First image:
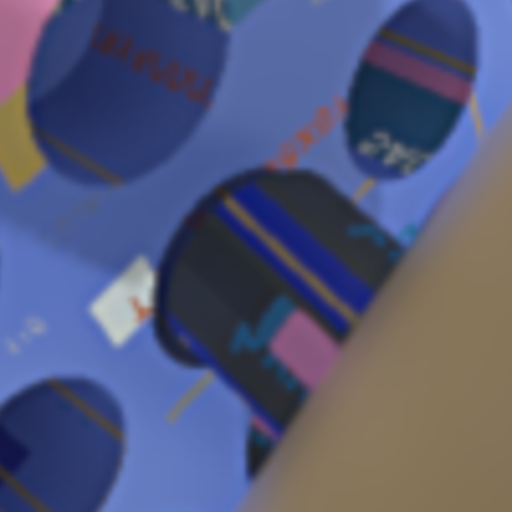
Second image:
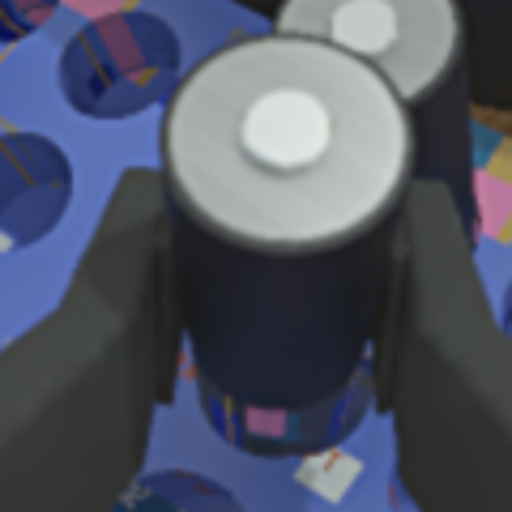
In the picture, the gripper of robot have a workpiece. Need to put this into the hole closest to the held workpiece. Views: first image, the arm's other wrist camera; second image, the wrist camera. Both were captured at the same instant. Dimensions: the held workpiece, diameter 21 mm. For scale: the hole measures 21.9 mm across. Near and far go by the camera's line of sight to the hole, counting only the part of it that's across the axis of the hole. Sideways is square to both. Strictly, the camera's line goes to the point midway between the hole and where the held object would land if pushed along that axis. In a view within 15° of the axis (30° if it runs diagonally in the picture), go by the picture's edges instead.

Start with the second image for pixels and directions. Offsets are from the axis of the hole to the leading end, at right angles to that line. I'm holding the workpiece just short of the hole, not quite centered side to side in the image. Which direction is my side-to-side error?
Leftward.

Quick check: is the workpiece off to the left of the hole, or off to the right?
It's off to the left.

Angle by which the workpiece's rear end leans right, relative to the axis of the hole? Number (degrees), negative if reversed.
10

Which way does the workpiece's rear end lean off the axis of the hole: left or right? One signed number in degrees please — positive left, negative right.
-10
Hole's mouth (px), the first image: (235, 270)
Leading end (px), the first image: (252, 256)
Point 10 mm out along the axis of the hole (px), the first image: (306, 313)
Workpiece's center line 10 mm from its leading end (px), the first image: (317, 318)
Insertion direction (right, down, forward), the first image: [-0.79, -0.38, 0.48]
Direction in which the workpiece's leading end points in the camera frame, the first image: [-0.71, -0.56, 0.44]
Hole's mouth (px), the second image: (294, 384)
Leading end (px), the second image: (275, 386)
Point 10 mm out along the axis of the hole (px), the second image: (281, 363)
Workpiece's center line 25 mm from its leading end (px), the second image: (278, 325)
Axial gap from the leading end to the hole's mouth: 2.0 mm
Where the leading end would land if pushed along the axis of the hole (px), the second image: (278, 390)
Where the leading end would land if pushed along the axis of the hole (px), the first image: (238, 248)
